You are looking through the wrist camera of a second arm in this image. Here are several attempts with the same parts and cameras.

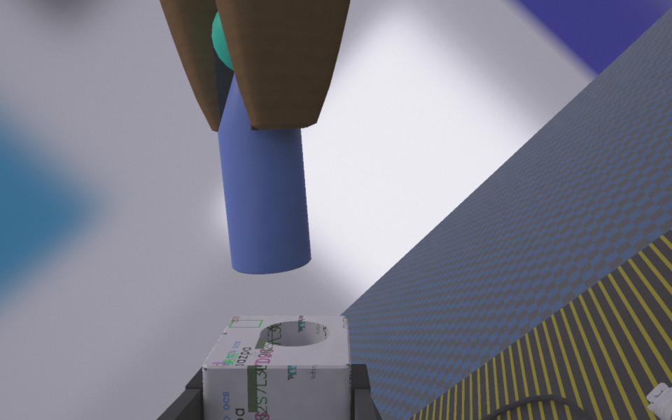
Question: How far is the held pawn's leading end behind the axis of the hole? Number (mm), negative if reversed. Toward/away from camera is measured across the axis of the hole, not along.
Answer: -14
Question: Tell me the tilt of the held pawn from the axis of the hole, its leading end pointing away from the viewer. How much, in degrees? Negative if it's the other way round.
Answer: 2
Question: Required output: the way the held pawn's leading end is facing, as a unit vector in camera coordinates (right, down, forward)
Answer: [0.07, 0.99, 0.16]

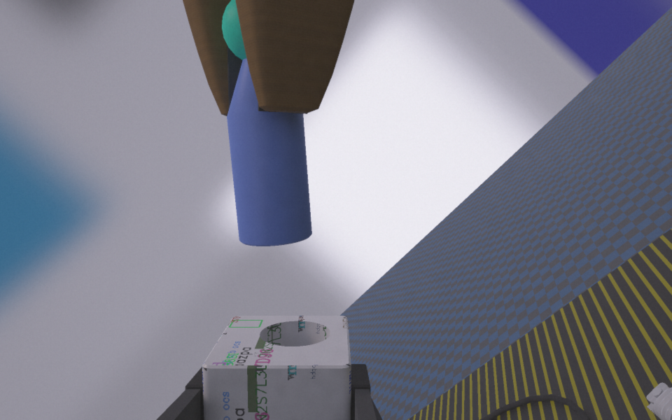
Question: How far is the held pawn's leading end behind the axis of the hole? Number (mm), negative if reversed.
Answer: -2
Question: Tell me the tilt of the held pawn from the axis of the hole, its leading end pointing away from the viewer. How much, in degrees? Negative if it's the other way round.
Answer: 3
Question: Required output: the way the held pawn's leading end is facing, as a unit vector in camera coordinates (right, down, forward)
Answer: [0.06, 0.98, 0.17]

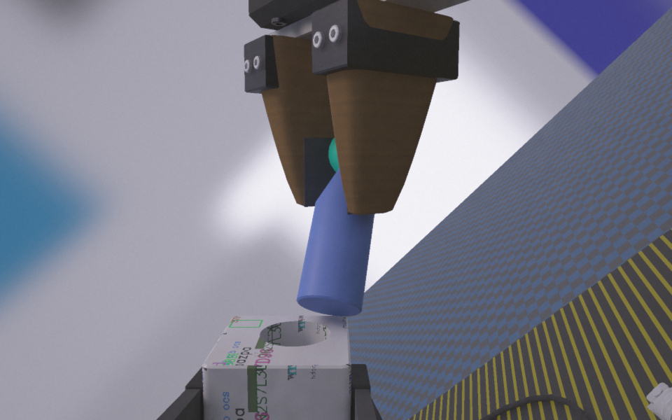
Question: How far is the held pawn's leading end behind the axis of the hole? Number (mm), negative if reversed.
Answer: 6
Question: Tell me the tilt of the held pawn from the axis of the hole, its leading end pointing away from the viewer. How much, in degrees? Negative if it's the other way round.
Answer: -32
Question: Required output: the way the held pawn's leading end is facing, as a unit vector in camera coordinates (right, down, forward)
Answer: [-0.15, 0.89, -0.43]

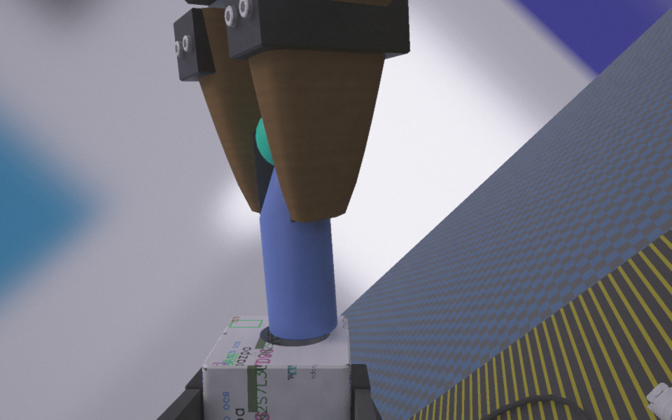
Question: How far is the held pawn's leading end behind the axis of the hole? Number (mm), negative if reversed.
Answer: 2
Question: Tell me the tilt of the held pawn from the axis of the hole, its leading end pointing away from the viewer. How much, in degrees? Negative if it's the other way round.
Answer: 2
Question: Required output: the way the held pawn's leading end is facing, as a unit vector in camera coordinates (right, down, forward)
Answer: [0.07, 0.99, 0.15]

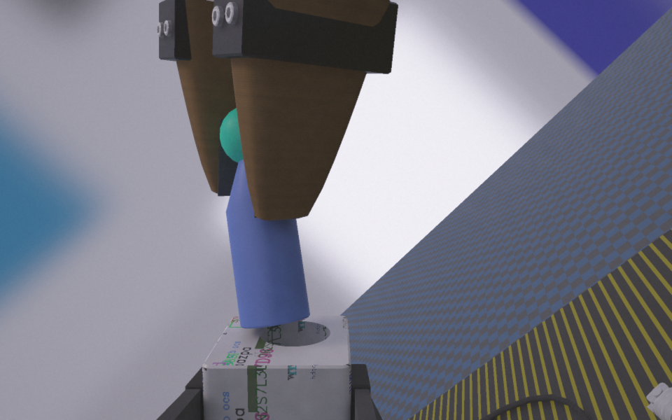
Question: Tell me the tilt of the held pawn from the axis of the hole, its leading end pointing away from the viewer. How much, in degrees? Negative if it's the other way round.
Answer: -13
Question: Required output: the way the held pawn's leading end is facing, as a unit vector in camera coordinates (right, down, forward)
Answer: [0.15, 0.98, -0.11]

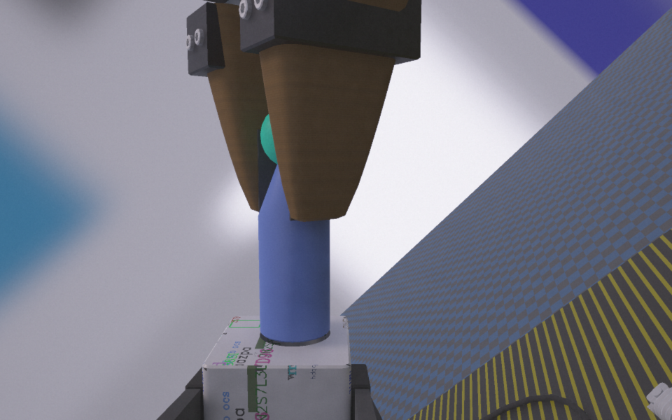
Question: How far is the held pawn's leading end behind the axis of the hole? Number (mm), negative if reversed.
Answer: 0
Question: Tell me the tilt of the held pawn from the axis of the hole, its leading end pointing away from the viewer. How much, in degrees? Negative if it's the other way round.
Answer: 0
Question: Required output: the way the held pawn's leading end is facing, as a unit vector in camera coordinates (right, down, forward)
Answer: [0.00, 0.99, 0.11]

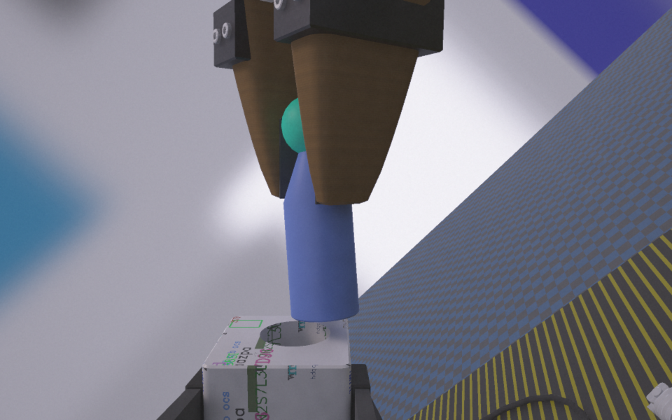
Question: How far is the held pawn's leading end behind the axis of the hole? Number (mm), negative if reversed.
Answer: 2
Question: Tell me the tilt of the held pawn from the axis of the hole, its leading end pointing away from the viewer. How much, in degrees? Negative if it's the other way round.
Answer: -6
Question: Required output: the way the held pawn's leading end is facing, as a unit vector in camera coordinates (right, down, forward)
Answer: [0.07, 1.00, 0.01]

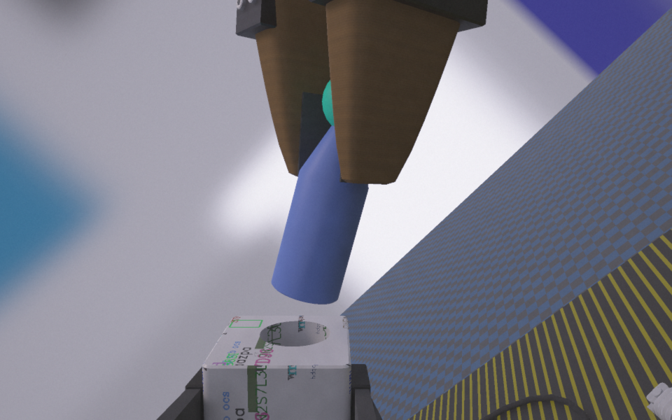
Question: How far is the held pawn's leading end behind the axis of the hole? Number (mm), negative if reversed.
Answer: 2
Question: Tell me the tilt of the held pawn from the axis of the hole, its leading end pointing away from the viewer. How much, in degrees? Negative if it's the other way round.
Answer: 3
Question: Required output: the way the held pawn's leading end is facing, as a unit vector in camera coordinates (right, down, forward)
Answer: [-0.26, 0.96, 0.14]
